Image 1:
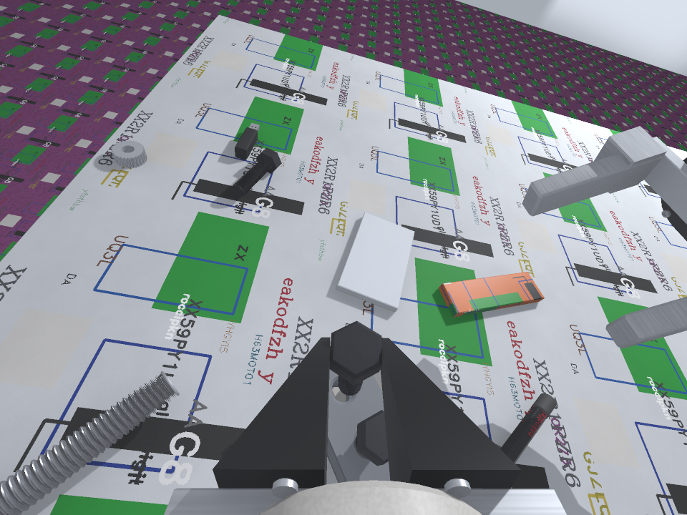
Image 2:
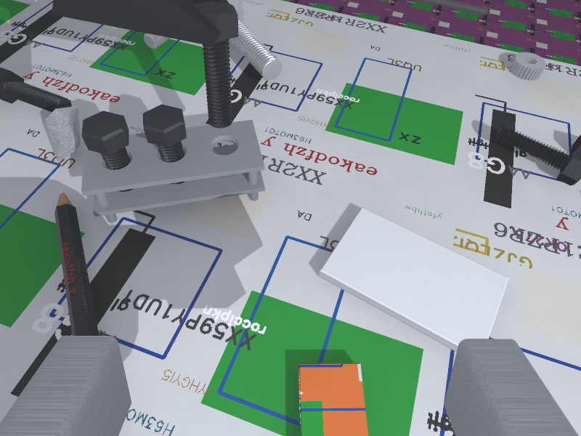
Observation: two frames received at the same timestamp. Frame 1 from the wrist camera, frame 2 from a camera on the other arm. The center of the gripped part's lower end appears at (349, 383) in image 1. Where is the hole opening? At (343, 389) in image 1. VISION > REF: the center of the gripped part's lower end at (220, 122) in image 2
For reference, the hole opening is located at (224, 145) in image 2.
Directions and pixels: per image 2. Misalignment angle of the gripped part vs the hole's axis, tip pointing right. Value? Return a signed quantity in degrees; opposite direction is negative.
-3
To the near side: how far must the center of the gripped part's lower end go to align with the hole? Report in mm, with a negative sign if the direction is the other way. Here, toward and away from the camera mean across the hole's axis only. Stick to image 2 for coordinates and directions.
+0.6
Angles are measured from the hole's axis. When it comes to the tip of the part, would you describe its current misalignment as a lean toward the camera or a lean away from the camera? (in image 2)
Toward
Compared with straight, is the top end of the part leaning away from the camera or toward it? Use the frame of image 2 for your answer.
Away
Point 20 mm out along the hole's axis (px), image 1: (352, 379)
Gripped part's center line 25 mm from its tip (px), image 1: (352, 369)
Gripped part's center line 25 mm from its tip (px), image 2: (217, 75)
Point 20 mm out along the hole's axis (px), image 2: (220, 115)
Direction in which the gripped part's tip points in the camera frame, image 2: [-0.06, 0.74, 0.67]
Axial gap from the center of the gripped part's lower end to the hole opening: 15.0 mm
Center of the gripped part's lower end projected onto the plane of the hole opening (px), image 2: (223, 144)
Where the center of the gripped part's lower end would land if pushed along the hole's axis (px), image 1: (342, 390)
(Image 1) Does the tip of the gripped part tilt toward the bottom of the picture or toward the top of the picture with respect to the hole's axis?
Up
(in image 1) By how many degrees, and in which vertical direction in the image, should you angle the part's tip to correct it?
2° down
